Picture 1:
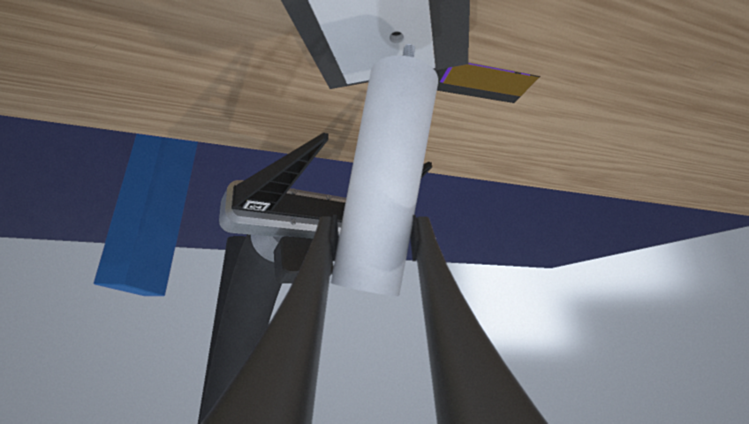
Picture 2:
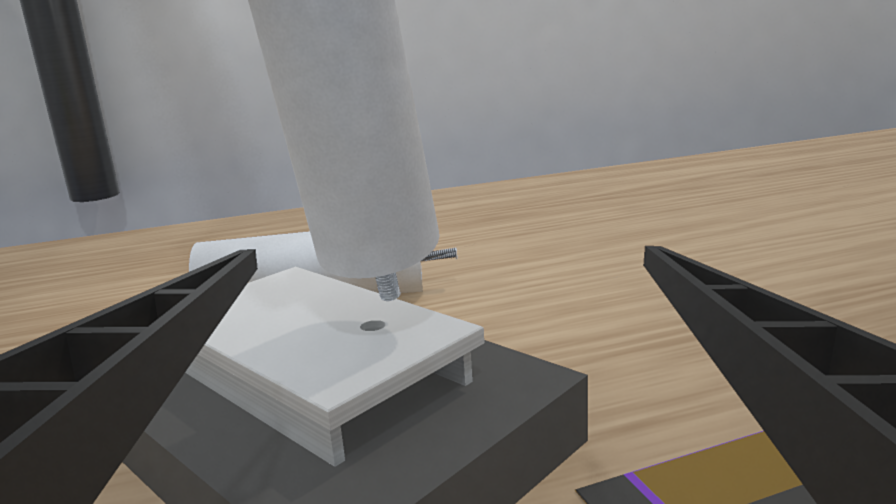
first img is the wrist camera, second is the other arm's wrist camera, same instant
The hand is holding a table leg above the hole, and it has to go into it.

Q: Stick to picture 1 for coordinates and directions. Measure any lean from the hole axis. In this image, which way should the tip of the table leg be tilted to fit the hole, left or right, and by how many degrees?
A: Left, 11 degrees
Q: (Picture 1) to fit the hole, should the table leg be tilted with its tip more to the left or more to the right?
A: left
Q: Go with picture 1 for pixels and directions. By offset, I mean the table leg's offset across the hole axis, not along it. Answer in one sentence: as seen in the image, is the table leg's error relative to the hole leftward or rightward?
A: Its error is rightward.
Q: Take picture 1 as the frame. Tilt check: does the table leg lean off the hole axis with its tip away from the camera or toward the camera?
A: toward
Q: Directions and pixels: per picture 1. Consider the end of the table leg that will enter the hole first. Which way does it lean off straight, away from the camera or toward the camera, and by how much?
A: Toward the camera, 7°
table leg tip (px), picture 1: (409, 48)
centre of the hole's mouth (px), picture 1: (396, 37)
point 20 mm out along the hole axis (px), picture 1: (397, 68)
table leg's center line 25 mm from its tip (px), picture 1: (401, 93)
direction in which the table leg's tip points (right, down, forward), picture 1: [0.18, -0.96, 0.19]
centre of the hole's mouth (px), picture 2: (372, 325)
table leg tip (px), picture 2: (390, 295)
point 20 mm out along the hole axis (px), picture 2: (365, 257)
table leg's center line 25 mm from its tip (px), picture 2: (372, 217)
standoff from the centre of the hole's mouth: 7.2 mm
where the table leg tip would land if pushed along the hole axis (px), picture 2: (392, 319)
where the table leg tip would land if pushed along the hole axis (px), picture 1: (409, 37)
